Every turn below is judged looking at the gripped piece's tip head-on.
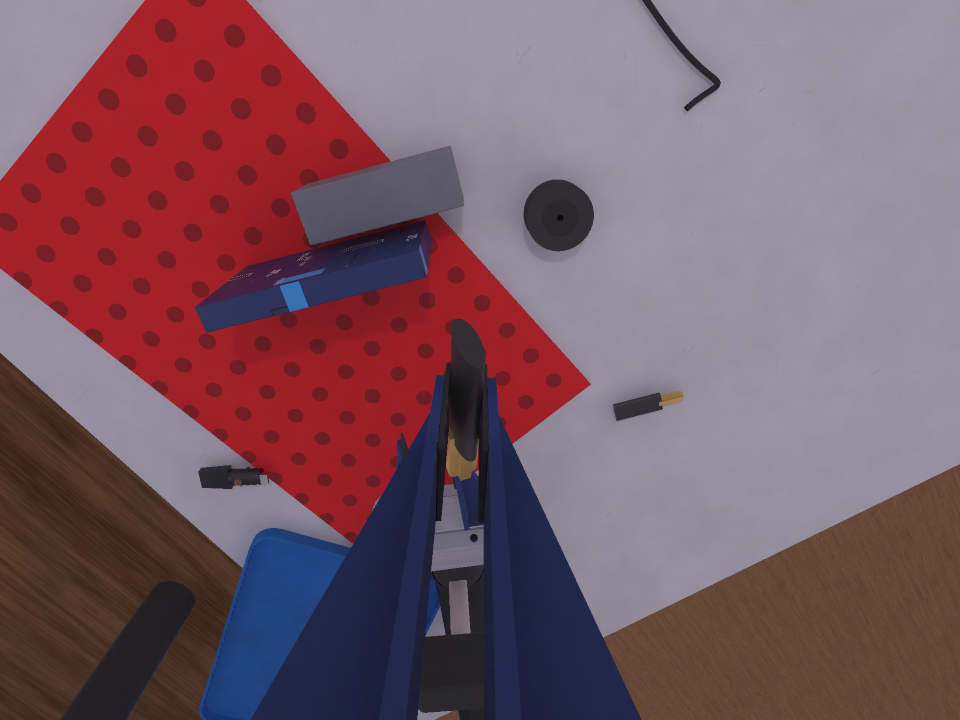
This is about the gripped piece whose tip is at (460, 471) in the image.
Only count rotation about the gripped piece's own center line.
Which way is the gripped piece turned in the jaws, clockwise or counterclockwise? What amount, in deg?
clockwise, 21 degrees

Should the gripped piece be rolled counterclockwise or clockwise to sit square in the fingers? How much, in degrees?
counterclockwise, 21 degrees
